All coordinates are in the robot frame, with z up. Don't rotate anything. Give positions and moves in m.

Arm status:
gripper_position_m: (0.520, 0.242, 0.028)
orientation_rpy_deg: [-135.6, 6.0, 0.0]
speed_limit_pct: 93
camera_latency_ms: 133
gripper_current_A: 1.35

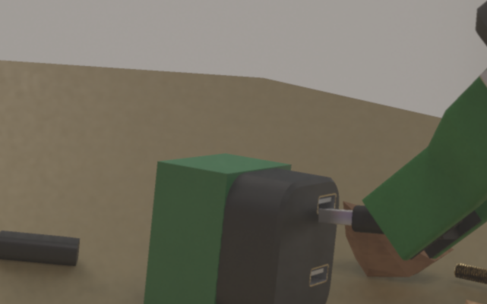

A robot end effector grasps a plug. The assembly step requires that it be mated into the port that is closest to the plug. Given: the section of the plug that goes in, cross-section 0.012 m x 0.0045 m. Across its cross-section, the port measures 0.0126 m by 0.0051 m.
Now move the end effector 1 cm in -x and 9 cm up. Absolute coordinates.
(0.510, 0.242, 0.118)
